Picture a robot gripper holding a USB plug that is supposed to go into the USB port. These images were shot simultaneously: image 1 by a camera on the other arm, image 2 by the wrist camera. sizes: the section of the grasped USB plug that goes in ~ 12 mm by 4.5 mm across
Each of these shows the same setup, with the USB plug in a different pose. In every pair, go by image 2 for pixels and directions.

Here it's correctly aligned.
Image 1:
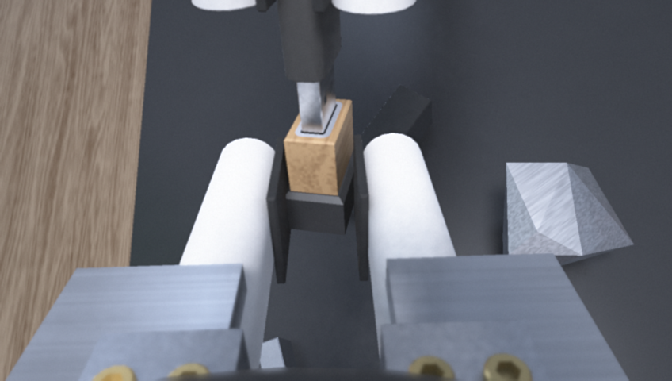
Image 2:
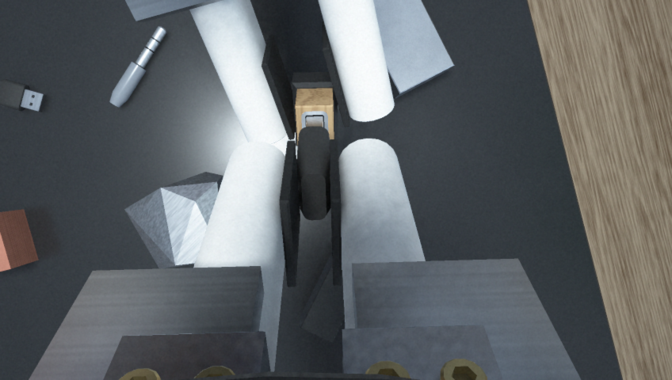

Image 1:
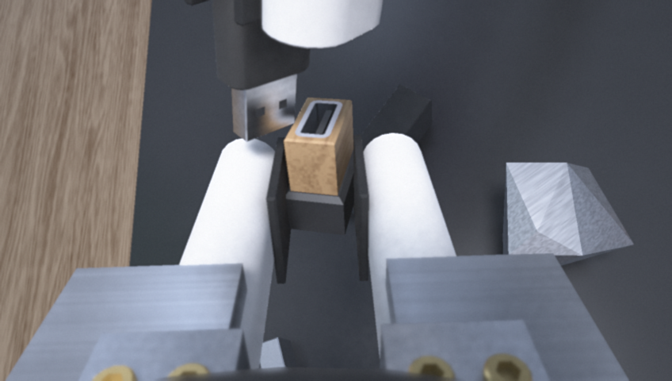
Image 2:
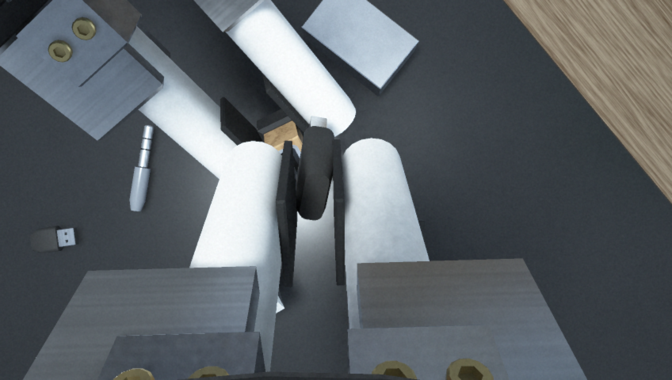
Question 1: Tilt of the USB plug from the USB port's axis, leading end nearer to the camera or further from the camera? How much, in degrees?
nearer, 2.4°

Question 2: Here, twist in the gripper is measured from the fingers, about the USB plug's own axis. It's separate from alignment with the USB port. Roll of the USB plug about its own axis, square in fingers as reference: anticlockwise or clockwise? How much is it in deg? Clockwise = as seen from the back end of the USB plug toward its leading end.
clockwise, 11.7°

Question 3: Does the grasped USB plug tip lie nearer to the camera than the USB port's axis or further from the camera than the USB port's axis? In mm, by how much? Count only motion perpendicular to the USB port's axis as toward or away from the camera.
nearer, 9 mm

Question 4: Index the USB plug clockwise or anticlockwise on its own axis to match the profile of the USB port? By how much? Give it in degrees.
anticlockwise, 34.1°

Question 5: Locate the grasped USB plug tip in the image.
[315, 136]

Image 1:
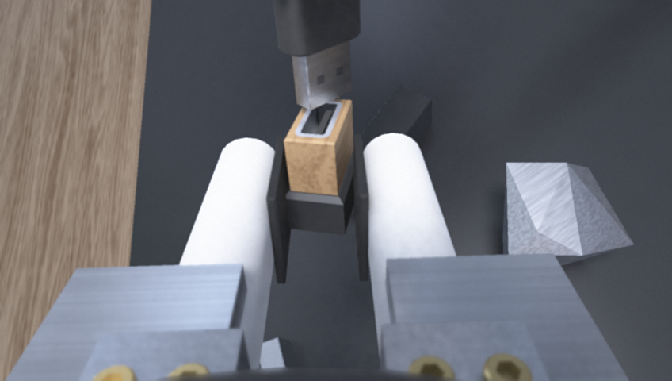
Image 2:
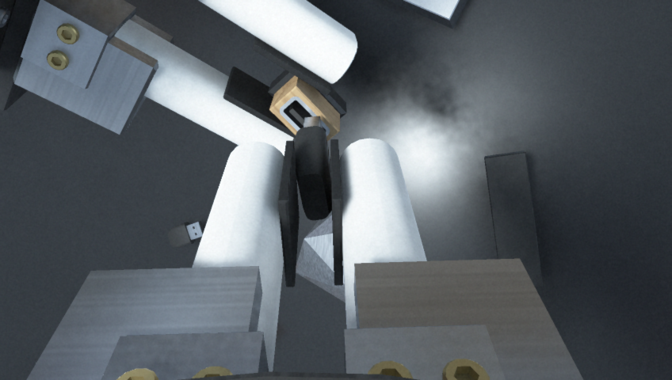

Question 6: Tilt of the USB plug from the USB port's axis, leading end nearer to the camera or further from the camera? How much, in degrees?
nearer, 1.2°

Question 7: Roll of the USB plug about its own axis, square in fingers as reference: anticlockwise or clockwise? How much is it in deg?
anticlockwise, 7.0°

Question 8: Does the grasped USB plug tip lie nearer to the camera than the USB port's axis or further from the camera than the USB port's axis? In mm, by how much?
further, 3 mm

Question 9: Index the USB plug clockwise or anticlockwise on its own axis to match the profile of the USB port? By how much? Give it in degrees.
anticlockwise, 33.8°

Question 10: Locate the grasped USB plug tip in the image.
[315, 136]

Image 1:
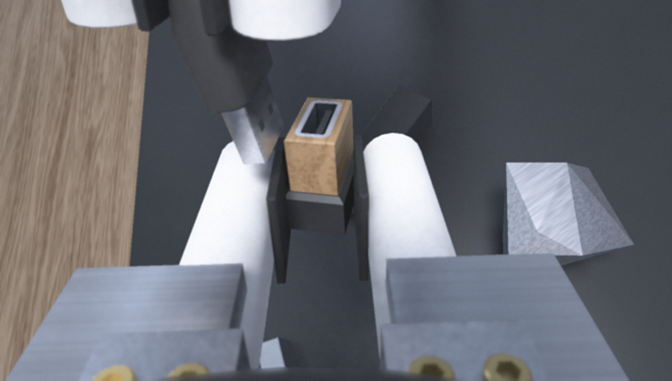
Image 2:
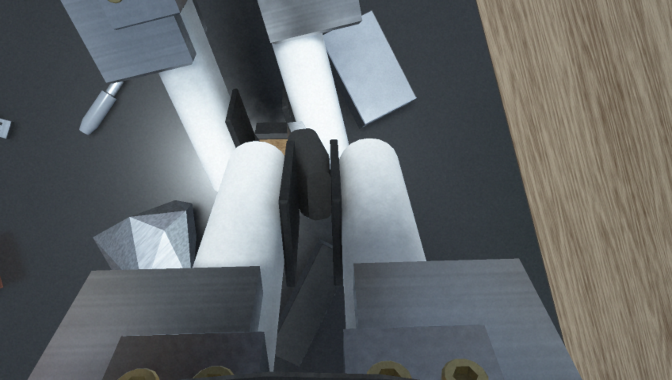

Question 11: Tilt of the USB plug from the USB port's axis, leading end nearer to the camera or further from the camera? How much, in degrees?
further, 2.6°

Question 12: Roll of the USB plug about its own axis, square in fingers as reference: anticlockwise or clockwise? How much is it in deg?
anticlockwise, 0.2°

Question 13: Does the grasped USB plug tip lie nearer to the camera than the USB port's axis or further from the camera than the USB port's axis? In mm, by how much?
nearer, 16 mm

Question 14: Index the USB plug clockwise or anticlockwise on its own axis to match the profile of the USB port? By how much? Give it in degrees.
clockwise, 1.7°

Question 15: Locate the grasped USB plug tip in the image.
[295, 141]
